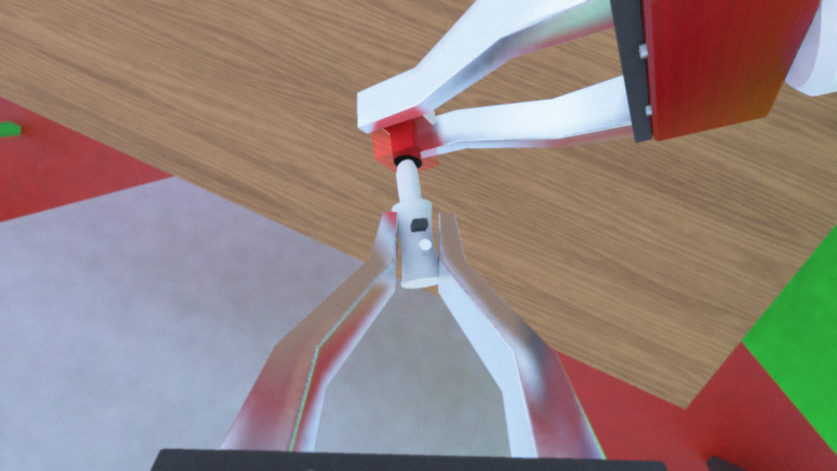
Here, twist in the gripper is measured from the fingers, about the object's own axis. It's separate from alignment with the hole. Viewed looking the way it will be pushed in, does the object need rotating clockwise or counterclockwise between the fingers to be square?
counterclockwise

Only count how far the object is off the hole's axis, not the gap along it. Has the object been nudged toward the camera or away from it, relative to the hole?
Toward it

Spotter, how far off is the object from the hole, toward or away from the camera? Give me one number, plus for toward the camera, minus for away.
+1.4 mm

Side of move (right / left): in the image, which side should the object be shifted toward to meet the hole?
Right

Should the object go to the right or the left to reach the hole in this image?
The right

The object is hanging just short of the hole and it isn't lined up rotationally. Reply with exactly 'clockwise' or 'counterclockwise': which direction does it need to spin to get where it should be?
counterclockwise
